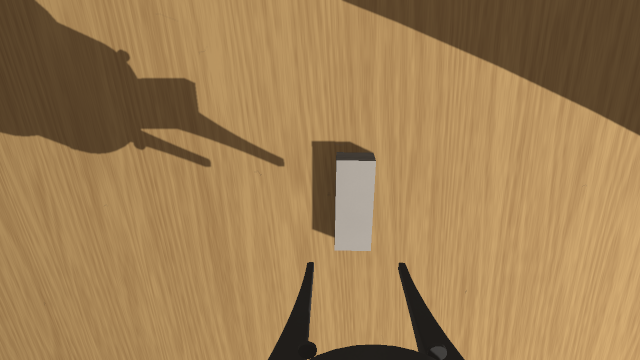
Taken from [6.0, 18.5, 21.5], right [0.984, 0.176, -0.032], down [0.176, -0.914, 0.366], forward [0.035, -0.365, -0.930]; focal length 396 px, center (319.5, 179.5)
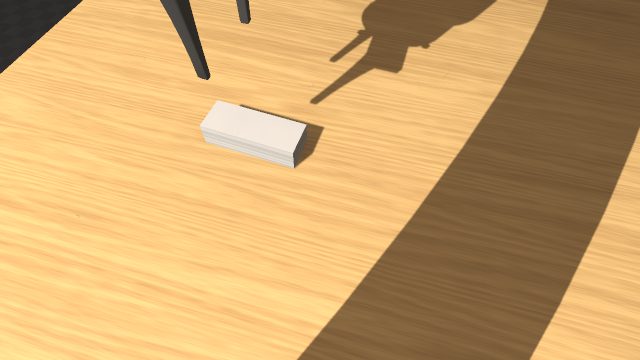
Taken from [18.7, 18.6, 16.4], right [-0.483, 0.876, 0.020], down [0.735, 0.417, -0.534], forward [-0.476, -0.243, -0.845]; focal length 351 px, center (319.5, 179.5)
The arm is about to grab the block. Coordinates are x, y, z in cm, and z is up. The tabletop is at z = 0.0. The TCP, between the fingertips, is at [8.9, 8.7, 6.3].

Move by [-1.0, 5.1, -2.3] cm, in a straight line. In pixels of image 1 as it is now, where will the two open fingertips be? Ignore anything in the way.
[314, 140] and [397, 139]

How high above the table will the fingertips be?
3.9 cm

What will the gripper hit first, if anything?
Nothing
